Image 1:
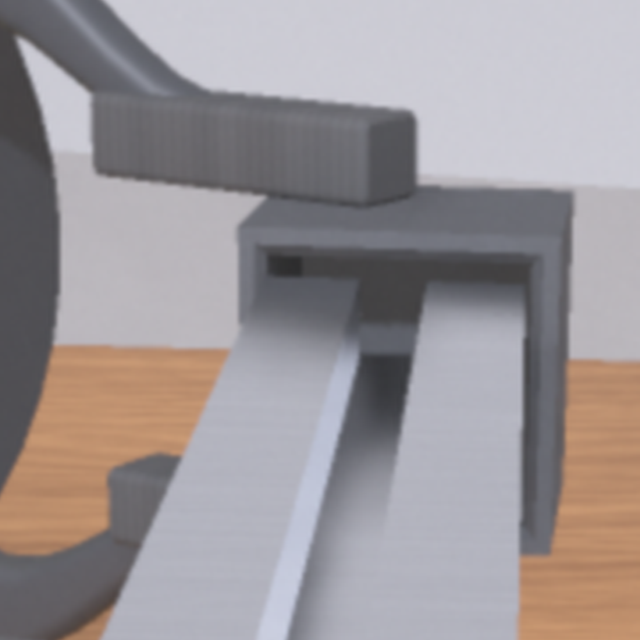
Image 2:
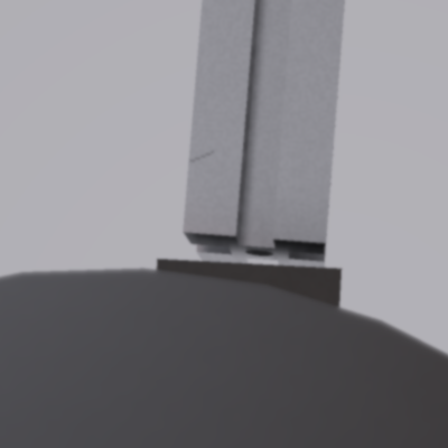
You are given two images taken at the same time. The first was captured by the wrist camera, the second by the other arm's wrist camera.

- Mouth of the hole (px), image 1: (397, 395)
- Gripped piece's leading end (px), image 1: (392, 410)
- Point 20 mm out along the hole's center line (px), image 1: (368, 458)
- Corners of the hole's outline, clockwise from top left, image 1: (265, 256), (531, 265), (523, 529), (269, 519)
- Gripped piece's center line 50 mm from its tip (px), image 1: (351, 623)
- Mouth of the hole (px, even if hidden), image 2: (255, 275)
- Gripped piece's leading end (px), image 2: (259, 253)
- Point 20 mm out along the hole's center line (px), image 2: (262, 143)
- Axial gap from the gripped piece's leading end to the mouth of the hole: 3.4 mm
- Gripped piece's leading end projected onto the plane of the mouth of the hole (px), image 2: (258, 275)
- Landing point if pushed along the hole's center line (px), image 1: (397, 400)

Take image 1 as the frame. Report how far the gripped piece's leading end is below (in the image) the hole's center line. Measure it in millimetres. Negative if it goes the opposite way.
0.4

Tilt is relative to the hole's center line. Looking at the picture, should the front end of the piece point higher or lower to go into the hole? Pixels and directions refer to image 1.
lower

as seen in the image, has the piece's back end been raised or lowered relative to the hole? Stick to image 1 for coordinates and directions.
it's been lowered.

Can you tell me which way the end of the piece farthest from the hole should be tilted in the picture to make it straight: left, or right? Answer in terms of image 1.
Left

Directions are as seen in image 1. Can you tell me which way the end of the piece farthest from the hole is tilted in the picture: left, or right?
Right
